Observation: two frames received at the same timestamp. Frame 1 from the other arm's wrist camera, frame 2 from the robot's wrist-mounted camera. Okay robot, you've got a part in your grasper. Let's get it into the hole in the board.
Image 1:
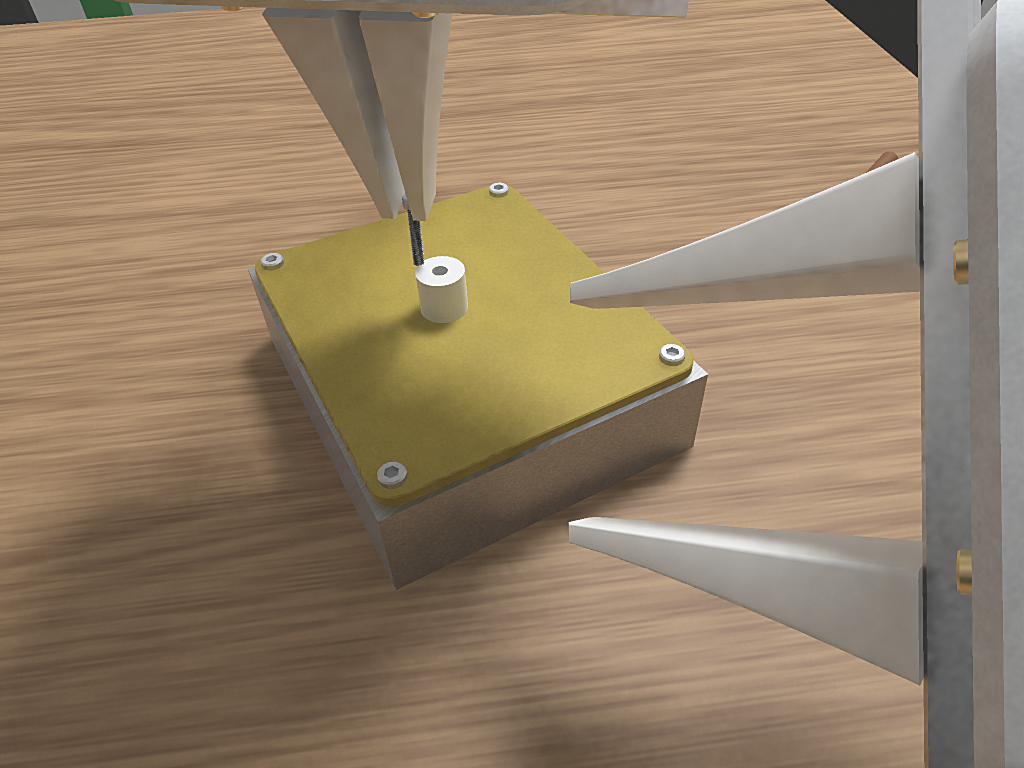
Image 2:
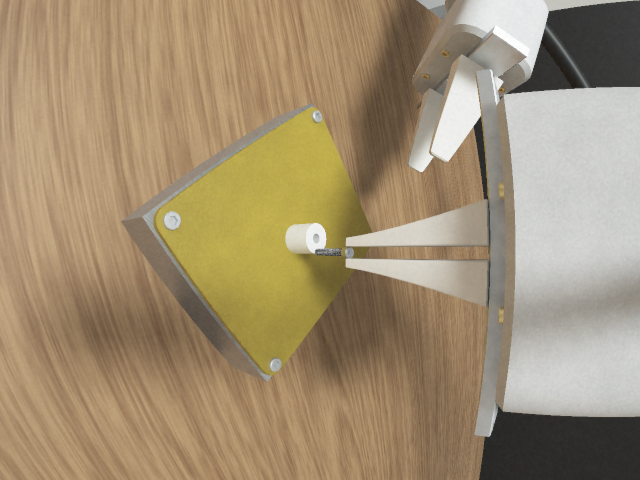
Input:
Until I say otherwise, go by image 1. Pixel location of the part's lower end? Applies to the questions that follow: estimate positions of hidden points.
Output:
(418, 263)
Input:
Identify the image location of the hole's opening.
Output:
(439, 270)
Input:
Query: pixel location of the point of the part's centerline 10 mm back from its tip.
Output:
(415, 228)
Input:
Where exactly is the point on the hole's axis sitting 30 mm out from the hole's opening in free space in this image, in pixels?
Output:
(427, 164)
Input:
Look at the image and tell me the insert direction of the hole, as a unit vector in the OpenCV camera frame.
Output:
[0.03, 0.71, 0.70]
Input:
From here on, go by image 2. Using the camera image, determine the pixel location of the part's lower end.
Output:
(317, 251)
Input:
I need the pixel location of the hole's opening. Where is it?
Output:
(316, 238)
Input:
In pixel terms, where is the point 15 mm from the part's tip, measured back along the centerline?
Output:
(343, 252)
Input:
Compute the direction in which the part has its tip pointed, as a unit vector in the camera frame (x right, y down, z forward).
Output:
[-0.67, 0.01, 0.74]
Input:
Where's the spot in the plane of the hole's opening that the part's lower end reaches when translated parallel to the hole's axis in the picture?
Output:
(315, 251)
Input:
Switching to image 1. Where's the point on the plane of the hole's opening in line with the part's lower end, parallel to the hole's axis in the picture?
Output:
(419, 267)
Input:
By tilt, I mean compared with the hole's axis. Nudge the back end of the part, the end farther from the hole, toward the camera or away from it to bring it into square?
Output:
Toward the camera
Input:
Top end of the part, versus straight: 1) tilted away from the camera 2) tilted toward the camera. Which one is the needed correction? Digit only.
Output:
2
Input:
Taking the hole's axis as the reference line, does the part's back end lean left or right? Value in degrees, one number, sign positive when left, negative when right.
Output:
-2
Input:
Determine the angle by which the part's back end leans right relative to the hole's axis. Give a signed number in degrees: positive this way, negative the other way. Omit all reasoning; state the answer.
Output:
+2
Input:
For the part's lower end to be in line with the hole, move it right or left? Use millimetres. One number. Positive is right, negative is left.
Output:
+5
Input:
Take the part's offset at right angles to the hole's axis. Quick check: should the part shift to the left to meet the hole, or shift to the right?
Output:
It should shift to the right.
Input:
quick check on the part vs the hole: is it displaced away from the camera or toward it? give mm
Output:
away from the camera, 2 mm
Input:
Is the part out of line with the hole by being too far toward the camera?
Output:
No
